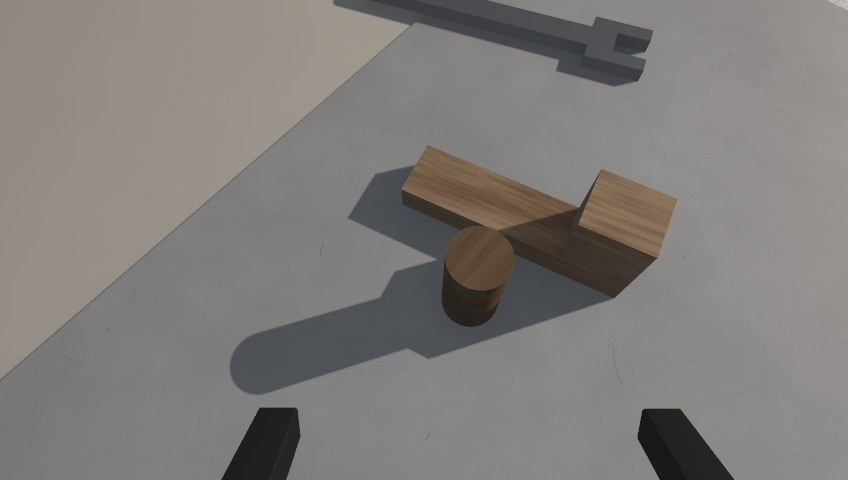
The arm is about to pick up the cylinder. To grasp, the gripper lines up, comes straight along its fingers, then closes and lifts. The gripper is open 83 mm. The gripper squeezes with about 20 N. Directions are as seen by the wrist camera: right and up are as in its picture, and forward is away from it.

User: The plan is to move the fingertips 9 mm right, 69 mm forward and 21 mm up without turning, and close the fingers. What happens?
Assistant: It slips out as the fingers close.

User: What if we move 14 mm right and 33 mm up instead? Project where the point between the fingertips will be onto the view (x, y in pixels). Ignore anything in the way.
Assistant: [526, 288]

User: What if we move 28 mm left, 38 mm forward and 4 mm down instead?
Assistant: [369, 393]
